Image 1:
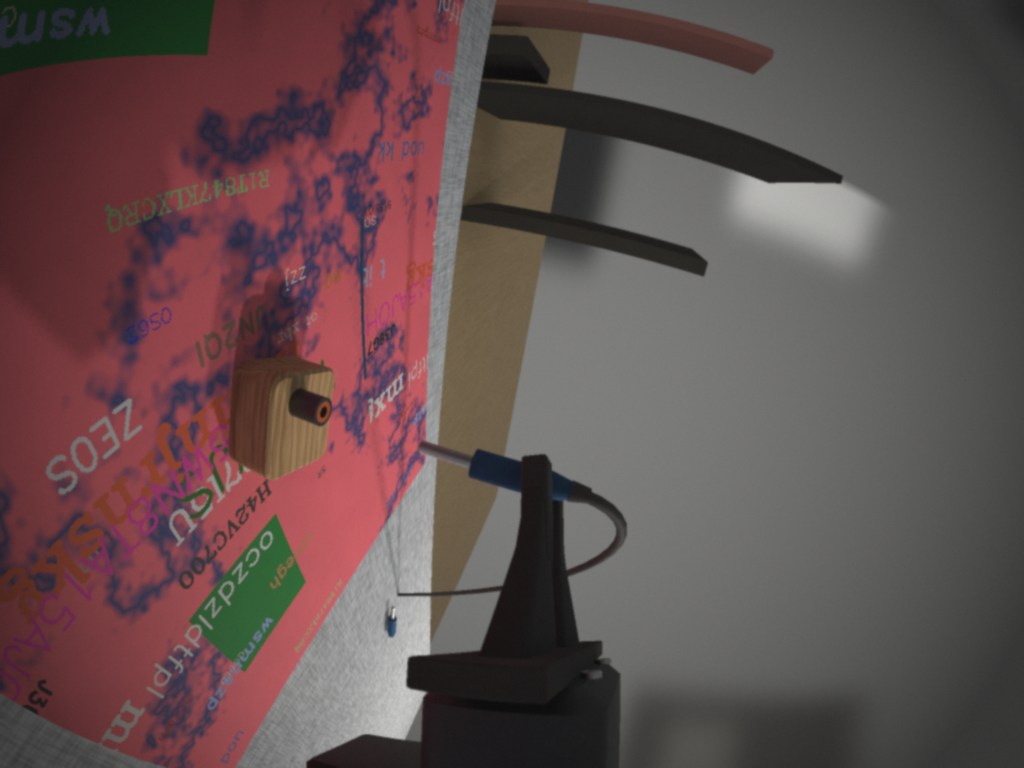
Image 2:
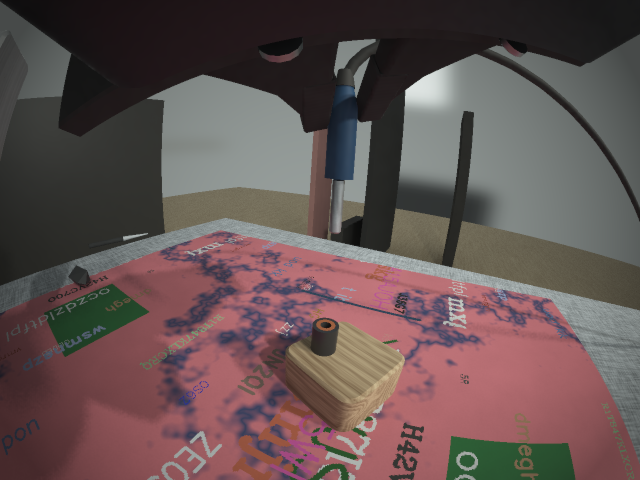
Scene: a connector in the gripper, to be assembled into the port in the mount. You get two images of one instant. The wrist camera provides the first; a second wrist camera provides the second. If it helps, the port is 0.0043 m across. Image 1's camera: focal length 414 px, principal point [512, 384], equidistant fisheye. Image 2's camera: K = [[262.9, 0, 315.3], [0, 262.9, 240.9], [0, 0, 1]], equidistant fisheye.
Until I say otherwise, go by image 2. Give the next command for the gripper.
It's lined up and straight, so slide it straight in.
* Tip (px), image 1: [419, 445]
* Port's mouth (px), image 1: [323, 412]
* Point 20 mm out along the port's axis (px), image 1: [372, 429]
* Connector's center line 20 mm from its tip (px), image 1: [480, 465]
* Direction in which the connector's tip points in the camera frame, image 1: [-0.95, -0.25, 0.16]
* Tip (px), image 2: [334, 232]
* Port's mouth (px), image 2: [325, 325]
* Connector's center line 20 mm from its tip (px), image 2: [339, 172]
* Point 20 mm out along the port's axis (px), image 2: [330, 279]
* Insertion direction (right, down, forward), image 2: [-0.06, 0.95, 0.30]
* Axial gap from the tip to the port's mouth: 37.4 mm
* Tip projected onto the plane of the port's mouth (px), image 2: [325, 325]
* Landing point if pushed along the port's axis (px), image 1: [323, 412]
